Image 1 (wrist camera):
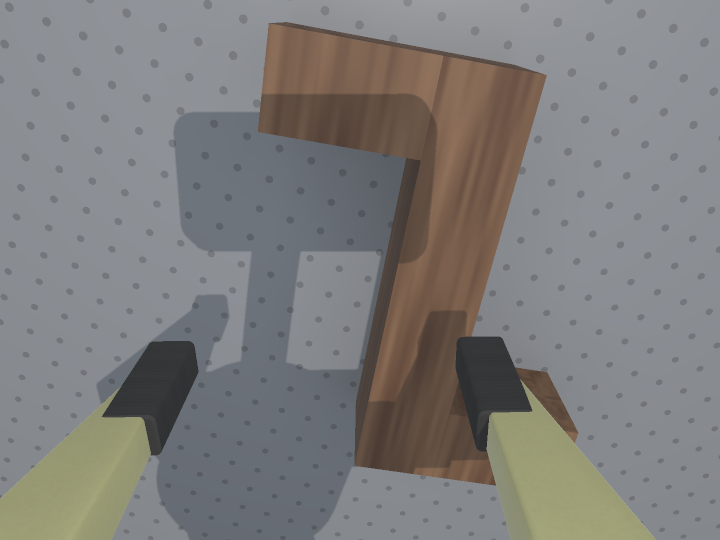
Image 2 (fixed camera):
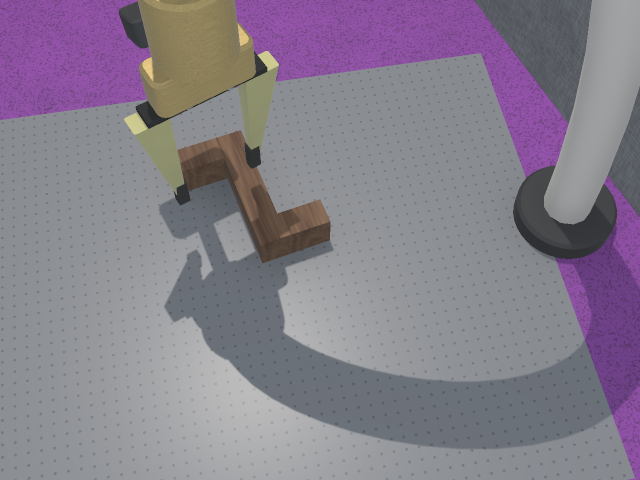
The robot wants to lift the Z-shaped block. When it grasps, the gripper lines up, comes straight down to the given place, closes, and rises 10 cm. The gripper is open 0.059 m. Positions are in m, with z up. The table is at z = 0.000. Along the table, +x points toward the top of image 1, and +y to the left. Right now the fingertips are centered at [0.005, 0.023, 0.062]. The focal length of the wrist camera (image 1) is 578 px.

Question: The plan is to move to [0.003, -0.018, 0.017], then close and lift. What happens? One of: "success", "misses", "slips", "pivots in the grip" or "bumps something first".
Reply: success

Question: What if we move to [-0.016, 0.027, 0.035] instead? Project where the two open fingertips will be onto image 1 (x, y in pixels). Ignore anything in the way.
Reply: [213, 369] and [420, 366]
